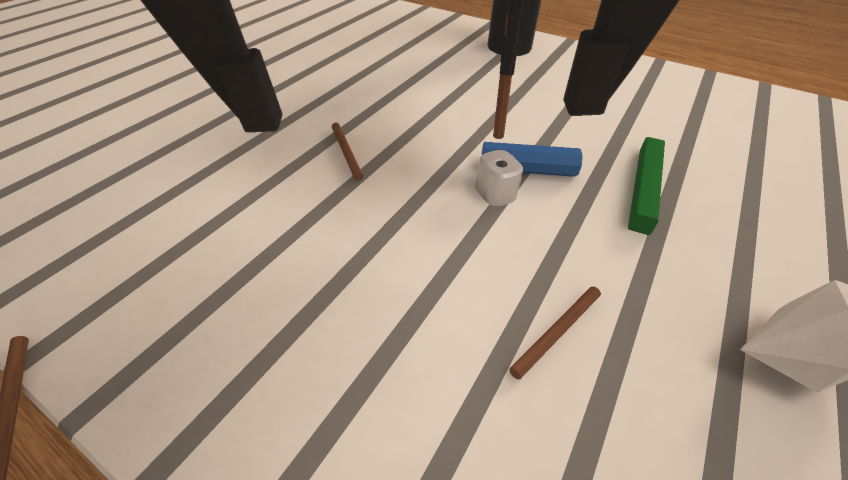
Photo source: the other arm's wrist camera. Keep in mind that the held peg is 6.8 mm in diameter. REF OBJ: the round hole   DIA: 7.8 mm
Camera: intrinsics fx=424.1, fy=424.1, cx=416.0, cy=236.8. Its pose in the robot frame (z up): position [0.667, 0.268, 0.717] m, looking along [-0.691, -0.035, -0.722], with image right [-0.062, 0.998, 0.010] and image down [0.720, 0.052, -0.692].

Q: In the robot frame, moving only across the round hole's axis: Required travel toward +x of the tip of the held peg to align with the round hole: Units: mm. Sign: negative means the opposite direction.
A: 0.8
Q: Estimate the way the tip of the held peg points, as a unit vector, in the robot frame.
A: [0.01, 0.04, -1.00]
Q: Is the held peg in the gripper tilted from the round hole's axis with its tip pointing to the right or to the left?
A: Right
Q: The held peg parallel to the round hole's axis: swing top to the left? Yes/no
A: No
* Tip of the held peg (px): (498, 136)
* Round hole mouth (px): (501, 163)
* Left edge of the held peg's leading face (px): (492, 135)
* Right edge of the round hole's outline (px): (507, 164)
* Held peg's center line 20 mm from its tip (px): (502, 107)
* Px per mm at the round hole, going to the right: 1.5
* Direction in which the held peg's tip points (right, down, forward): [0.03, 0.70, 0.72]
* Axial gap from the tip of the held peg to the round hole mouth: 19.8 mm
